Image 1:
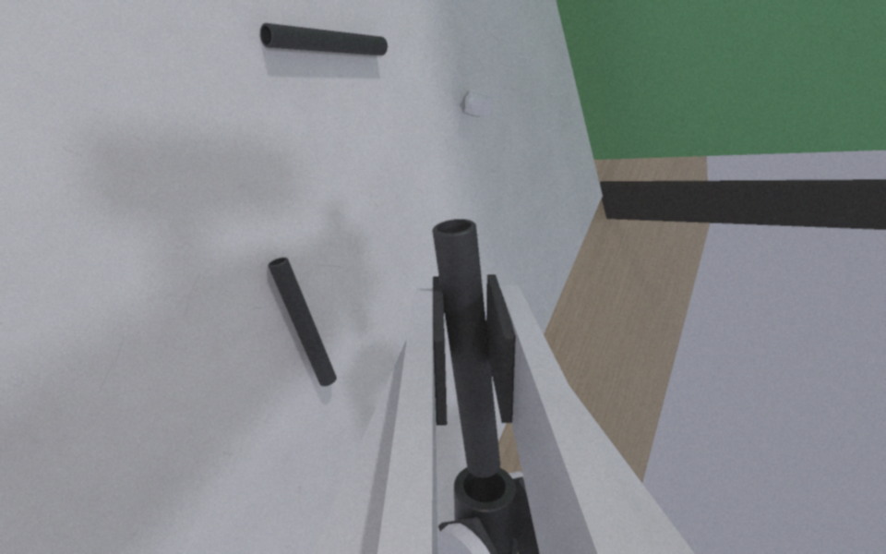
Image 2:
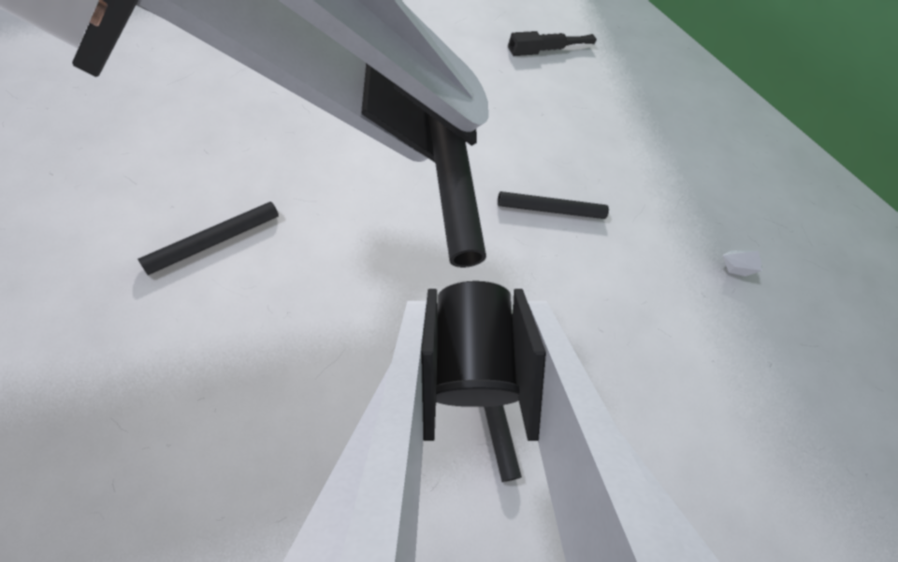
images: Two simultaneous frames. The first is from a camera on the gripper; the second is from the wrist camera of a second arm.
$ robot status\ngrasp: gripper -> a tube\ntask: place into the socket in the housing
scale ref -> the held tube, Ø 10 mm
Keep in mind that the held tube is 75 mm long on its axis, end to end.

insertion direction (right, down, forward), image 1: [0.03, 0.92, 0.38]
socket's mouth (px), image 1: [484, 485]
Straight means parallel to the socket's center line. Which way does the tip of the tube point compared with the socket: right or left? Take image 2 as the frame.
Right
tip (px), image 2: [467, 258]
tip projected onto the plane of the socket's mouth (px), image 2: [468, 294]
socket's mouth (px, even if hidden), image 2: [474, 295]
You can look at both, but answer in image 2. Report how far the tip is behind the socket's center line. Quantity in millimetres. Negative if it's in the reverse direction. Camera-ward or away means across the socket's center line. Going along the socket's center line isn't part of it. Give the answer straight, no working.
-0.9
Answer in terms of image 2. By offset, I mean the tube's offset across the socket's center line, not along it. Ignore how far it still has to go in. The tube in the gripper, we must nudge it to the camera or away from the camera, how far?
Away from the camera, 0.9 mm.
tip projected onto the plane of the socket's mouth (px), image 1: [483, 489]
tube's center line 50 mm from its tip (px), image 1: [465, 319]
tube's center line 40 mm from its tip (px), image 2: [448, 142]
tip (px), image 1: [483, 463]
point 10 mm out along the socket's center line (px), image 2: [473, 260]
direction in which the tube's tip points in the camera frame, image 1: [0.13, 0.88, 0.45]
